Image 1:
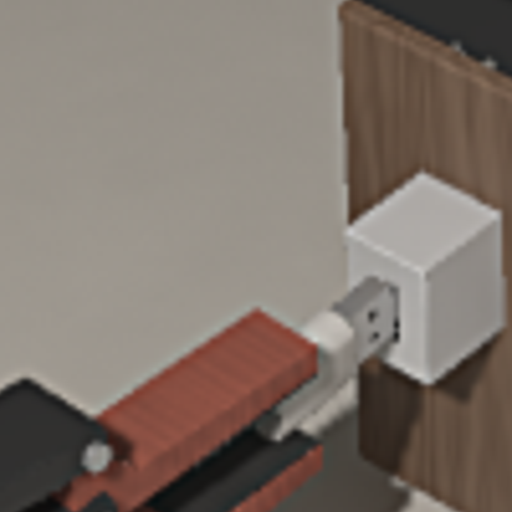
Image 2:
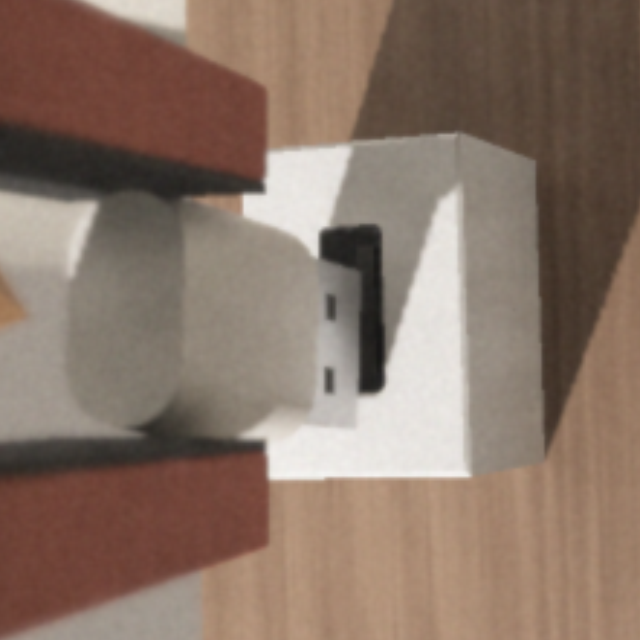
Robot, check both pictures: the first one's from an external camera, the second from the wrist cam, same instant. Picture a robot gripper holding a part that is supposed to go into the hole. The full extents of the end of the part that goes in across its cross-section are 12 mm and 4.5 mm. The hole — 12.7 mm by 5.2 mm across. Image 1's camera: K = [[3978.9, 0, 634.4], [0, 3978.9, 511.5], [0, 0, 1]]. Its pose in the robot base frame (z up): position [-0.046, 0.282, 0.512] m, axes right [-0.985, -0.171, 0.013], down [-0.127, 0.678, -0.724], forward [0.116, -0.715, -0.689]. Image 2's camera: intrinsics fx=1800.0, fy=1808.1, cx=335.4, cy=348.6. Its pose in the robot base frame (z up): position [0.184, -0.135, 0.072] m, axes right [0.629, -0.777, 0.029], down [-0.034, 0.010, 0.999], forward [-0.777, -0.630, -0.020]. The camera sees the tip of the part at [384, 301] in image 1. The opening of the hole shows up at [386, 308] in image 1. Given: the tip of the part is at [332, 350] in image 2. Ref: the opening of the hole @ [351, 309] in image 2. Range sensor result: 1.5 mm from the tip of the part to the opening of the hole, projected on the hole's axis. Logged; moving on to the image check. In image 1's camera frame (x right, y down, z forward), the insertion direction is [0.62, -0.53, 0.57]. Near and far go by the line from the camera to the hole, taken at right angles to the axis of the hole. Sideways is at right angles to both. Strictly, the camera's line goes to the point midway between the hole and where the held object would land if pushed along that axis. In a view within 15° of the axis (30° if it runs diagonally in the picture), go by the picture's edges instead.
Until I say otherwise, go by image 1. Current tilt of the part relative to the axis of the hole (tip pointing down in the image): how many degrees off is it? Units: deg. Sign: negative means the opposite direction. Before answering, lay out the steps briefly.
Tip at [384, 301]
10 mm back along its center line: [346, 335]
If it were straight, that would be at [345, 331]
The difference has a component of 3.3 px down in the image
At about 5.93 px/mm, that's 3.3 / 5.93 = 0.6 mm
Its back end leans asin(0.6 / 10) = 3° that way, so its tip points up in the image
Answer: -3
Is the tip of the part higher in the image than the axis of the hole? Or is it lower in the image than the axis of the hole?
higher
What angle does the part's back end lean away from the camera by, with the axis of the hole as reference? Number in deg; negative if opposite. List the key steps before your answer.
Tip at [384, 301]
10 mm back along its center line: [346, 335]
If it were straight, that would be at [345, 331]
The difference has a component of 1.6 px away from the camera
At about 3.25 px/mm, that's 1.6 / 3.25 = 0.5 mm
Its back end leans asin(0.5 / 10) = 3° that way, so its tip points toward the camera
Answer: 3
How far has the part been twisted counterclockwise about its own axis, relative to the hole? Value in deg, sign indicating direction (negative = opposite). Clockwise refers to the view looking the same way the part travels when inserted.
-1
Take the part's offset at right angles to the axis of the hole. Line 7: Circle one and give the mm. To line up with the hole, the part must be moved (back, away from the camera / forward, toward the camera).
Back, away from the camera, 3.1 mm
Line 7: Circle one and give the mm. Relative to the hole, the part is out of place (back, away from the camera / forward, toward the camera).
Forward, toward the camera, 3.1 mm
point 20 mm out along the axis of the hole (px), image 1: [308, 368]
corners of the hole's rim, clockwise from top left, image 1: [373, 274], [396, 286], [398, 343], [376, 330]
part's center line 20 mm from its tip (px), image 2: [212, 326]
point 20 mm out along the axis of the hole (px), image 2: [238, 300]
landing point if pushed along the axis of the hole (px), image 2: [339, 351]
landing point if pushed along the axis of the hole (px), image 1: [390, 297]
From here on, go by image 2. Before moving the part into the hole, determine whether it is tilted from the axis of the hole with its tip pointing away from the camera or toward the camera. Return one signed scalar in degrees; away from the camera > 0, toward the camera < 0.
-1
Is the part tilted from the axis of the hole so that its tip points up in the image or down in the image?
down
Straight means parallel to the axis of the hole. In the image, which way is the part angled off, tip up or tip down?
Tip down
